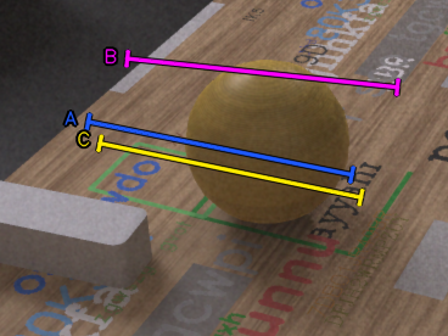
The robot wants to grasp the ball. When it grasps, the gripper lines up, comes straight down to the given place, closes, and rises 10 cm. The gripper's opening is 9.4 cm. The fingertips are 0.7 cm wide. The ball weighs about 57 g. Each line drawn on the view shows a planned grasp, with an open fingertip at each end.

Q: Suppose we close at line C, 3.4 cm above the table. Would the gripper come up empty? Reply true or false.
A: true
